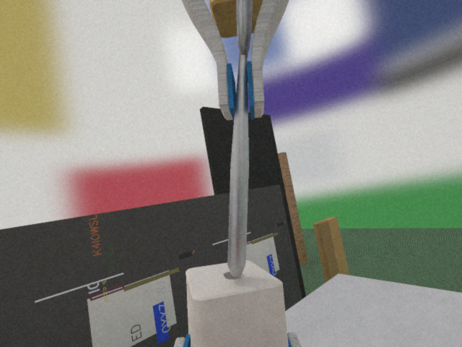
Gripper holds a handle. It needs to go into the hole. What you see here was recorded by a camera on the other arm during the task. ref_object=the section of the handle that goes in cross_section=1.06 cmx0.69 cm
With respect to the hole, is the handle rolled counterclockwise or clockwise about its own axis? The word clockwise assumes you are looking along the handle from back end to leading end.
clockwise

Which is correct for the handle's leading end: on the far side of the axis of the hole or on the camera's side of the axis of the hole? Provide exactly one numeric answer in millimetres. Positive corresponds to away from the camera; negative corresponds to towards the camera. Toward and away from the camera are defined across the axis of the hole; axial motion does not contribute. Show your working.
Leading end at [236, 273], hole at [233, 275]
Gap along the axis ≈ 2.6 mm
Pushed straight in, it lands at [237, 280]
Its miss has a component of 5.2 px towards the camera
Scale that way ≈ 0.77 px/mm
Offset = 5.2 / 0.77 = 6.8 mm
So: -6.8

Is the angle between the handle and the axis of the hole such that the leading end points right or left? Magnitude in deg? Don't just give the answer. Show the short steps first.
Leading end at [236, 273]
50 mm back along its center line: [240, 146]
If it were straight, that would be at [228, 149]
The difference has a component of 12.1 px right
At about 2.45 px/mm, that's 12.1 / 2.45 = 4.9 mm
Its back end leans asin(4.9 / 50) = 6° that way, so its leading end points left
So: left, 6 deg

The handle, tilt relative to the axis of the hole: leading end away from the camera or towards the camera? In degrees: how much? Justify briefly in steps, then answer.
If it were straight, the handle would be seen about 74° from end-on
It's seen about 67° from end-on
Its back end leans 74 - 67 = 7° towards the camera, so its leading end points away from the camera
So: away, 7 deg
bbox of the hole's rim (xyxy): [223, 271, 244, 279]
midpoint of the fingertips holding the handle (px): [242, 114]
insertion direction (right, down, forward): [0.07, 0.99, -0.12]
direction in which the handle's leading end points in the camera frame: [-0.03, 1.00, 0.00]
